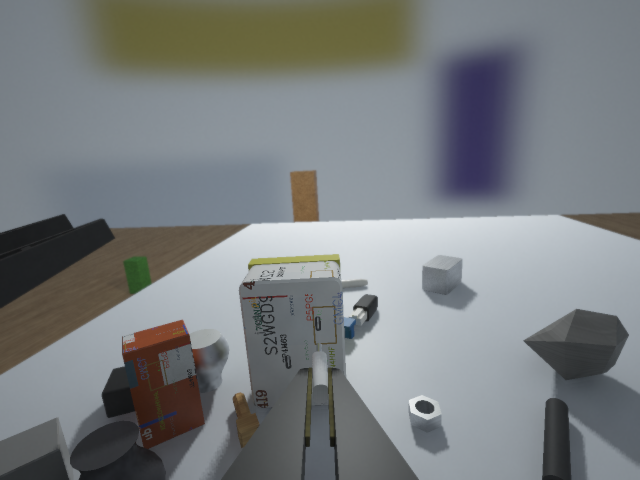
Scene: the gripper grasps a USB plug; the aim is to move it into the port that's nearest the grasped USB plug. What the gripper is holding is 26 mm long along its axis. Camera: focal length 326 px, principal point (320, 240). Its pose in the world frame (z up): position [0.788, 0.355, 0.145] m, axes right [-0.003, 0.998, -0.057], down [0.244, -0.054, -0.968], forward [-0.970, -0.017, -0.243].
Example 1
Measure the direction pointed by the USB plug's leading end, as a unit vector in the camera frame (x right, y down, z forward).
[-0.03, -0.41, 0.91]

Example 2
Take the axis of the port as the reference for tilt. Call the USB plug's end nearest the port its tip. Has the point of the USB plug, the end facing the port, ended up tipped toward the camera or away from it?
Toward the camera

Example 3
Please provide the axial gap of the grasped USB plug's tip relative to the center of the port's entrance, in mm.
24.3

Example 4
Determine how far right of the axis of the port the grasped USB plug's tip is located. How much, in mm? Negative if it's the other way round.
0.7

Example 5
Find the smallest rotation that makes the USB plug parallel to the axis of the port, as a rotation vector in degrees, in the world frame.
[0, -10, -1]

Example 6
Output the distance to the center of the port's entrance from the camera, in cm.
18.8 cm

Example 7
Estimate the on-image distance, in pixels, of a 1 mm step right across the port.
1.8

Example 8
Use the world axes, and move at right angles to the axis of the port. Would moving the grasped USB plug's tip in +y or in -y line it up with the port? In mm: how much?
0.6 mm -y

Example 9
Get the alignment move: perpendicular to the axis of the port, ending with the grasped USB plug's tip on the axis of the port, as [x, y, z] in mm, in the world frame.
[0.0, -0.6, 0.6]

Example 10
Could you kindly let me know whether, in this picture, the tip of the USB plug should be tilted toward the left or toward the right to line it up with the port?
The tip should be tilted toward the right.

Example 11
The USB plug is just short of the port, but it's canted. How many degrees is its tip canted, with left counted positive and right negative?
+2°

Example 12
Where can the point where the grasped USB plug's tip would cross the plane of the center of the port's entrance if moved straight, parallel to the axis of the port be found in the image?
(319, 324)

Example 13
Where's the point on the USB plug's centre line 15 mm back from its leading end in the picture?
(319, 373)

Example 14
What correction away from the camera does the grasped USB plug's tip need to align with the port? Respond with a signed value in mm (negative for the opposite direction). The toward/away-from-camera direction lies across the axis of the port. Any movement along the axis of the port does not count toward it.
-0.6

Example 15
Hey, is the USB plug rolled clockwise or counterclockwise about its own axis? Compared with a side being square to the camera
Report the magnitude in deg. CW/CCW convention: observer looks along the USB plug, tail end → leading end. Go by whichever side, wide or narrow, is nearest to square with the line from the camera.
2 deg clockwise

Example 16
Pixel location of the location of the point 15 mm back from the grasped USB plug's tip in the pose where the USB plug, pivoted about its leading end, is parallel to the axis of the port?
(318, 368)

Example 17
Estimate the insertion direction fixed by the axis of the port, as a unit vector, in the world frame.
[-1.00, 0.00, 0.00]

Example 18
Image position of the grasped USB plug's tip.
(318, 349)
